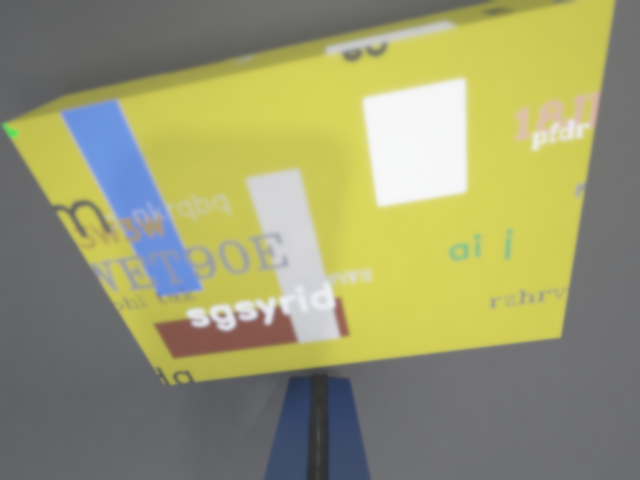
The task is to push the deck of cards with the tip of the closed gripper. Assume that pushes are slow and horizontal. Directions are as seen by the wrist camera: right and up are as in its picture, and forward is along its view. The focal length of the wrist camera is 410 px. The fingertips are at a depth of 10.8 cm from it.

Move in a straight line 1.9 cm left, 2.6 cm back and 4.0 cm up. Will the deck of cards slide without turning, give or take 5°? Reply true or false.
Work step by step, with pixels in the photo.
The push goes from (319, 392) to (225, 239).
In the photo, it goes mostly up.
The center of mass is at (324, 222).
The push's line passes left of the center of mass.
Pushing up, left of the center of mass, turns it clockwise.
Answer: false

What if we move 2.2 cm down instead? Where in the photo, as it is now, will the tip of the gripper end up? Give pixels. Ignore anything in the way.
(319, 475)

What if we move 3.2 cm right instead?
(442, 392)

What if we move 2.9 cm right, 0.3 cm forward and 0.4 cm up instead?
(427, 375)
